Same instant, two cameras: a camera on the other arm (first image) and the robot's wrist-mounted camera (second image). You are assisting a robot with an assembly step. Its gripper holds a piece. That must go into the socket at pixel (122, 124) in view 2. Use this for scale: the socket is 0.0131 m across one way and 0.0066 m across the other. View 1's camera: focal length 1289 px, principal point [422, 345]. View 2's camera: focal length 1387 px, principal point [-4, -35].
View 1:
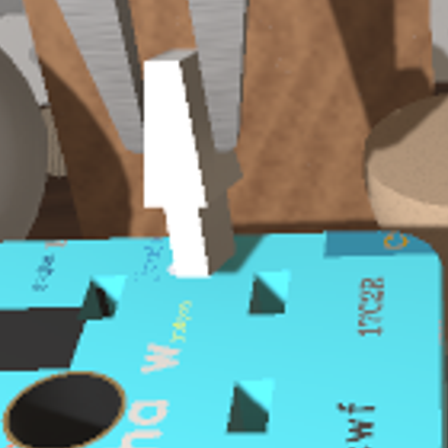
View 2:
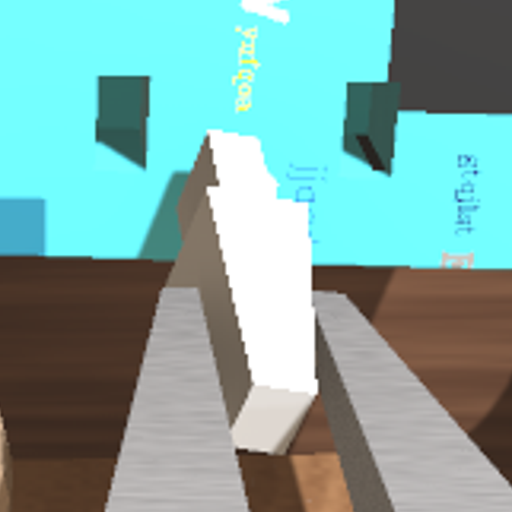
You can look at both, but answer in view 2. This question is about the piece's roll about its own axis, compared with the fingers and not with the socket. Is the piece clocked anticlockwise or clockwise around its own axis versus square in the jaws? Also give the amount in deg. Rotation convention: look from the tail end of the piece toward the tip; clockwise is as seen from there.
13° clockwise
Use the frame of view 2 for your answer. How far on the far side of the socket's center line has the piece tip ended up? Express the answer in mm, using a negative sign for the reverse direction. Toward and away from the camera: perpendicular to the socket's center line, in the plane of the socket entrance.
7
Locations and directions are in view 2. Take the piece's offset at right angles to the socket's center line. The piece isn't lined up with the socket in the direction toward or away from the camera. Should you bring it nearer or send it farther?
Nearer
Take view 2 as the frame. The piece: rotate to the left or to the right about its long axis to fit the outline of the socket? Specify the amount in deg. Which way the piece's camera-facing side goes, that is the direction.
13° left
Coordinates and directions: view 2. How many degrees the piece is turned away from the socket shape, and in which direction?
13° clockwise
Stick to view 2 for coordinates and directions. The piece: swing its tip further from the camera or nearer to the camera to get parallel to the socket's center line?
Further
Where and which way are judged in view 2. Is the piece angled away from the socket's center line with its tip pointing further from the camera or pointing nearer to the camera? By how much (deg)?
16° nearer
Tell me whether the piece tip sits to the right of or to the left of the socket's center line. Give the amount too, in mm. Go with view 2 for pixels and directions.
10 mm right
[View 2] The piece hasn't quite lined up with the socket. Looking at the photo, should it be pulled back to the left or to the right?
It should be pulled back to the left.
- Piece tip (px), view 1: [207, 264]
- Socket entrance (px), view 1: [269, 292]
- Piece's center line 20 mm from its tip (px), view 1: [189, 160]
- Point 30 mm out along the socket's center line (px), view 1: [248, 150]
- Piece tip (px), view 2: [215, 171]
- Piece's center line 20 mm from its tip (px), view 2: [240, 286]
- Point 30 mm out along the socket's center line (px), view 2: [135, 234]
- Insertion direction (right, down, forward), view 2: [0.04, -0.28, 0.96]
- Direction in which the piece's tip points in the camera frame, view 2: [-0.01, -0.53, 0.85]
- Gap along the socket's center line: 3 mm
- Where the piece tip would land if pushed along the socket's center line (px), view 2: [212, 160]
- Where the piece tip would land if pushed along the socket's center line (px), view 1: [209, 279]
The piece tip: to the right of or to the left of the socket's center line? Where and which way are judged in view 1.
Left
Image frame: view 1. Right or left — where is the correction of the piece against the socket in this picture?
Right
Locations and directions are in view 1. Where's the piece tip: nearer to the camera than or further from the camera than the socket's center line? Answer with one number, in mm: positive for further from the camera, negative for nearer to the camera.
7
